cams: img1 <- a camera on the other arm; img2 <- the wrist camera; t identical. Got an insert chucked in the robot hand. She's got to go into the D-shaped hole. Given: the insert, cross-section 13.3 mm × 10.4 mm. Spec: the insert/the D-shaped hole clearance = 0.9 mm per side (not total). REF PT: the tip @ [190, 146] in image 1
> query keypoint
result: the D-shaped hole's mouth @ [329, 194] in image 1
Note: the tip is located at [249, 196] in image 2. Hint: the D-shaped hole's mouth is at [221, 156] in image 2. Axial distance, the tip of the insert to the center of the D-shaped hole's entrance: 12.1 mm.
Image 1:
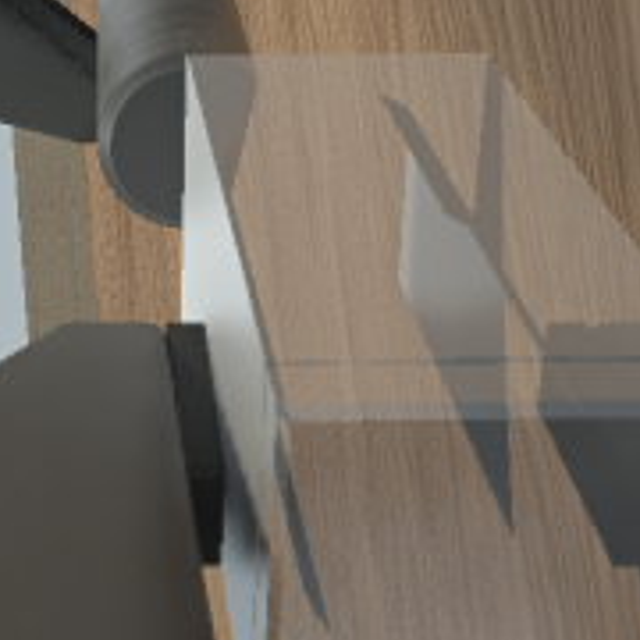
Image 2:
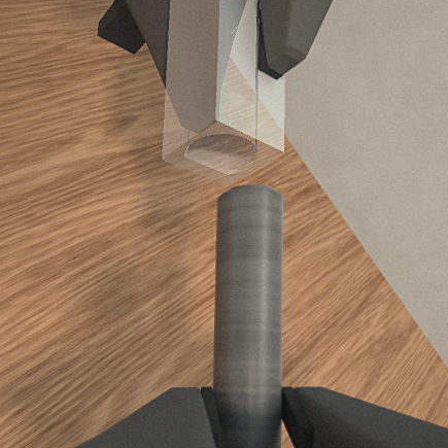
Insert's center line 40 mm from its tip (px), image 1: [170, 10]
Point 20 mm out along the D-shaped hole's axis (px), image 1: [289, 93]
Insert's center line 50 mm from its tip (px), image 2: [246, 445]
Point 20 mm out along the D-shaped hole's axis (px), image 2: [218, 243]
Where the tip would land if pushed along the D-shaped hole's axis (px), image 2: [250, 141]
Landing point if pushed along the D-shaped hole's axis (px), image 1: [205, 212]
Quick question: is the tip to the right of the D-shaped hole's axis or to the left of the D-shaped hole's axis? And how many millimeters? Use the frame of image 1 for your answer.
Left, 8.0 mm
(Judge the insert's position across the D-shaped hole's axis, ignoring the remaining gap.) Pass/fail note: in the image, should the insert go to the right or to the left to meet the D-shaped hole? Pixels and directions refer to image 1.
To the right
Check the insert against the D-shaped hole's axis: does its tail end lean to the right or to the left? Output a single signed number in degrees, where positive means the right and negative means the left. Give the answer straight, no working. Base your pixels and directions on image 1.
1
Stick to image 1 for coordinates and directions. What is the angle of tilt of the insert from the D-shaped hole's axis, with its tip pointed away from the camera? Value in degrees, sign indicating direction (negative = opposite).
-3
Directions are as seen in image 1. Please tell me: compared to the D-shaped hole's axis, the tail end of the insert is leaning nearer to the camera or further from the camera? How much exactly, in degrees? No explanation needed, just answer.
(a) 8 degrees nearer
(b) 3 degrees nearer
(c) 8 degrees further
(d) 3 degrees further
d
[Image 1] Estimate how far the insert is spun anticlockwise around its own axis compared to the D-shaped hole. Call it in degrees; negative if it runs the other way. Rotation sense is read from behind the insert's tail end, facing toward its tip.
11
